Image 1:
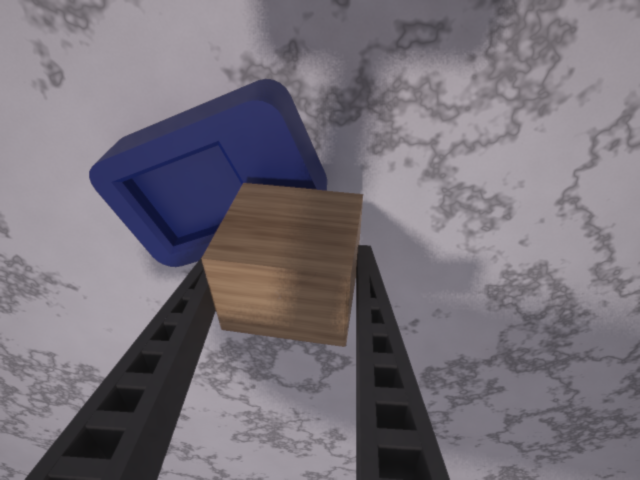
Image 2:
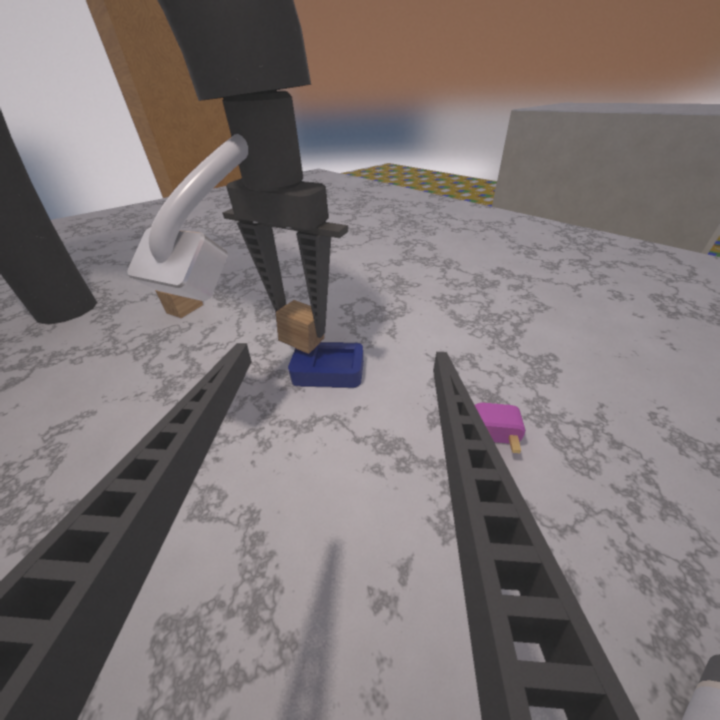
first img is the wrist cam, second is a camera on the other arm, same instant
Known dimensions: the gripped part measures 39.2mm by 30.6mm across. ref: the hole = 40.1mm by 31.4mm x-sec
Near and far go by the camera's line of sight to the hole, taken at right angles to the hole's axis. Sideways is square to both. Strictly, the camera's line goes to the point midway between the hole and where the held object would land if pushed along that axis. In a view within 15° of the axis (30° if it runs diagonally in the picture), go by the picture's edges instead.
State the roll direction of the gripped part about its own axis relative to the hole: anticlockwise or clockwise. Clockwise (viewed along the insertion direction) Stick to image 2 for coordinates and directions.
Clockwise
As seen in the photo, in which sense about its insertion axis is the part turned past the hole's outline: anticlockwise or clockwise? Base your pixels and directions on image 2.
clockwise
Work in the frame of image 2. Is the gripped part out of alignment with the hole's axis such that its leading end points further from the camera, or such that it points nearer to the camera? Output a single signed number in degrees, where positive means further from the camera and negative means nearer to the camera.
2
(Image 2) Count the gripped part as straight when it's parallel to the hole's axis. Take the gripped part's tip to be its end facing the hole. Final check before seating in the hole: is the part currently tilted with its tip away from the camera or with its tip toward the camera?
It is tilted with its tip 2° away from the camera.
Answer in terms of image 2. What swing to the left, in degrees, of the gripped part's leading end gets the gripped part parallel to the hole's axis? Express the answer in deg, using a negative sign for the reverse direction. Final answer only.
-7
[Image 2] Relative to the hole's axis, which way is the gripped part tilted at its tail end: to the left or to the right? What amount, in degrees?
7° right
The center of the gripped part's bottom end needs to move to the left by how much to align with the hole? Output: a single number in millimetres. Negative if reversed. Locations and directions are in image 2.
-31.0
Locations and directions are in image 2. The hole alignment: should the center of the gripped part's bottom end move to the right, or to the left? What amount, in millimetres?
31.0 mm right
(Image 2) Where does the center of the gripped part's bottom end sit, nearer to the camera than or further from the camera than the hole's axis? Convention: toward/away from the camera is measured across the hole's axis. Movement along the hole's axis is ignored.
Further
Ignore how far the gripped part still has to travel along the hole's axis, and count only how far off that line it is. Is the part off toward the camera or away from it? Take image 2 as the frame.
away
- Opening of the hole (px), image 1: (191, 203)
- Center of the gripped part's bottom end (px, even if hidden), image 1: (304, 223)
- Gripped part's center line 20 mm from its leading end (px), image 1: (291, 263)
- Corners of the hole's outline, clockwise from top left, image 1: (119, 185), (216, 147), (261, 221), (171, 249)
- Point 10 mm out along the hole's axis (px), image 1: (183, 219)
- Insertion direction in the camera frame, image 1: [0.05, -0.63, 0.78]
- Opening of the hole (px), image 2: (333, 356)
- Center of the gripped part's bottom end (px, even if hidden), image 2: (301, 340)
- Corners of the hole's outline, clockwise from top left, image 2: (317, 346), (354, 347), (351, 366), (312, 365)
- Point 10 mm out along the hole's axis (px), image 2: (332, 349)
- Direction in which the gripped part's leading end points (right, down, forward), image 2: [-0.09, 0.77, 0.63]
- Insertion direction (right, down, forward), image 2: [0.03, 0.78, 0.63]
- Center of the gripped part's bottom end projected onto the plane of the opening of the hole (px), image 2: (302, 345)
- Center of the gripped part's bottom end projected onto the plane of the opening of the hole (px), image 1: (305, 212)
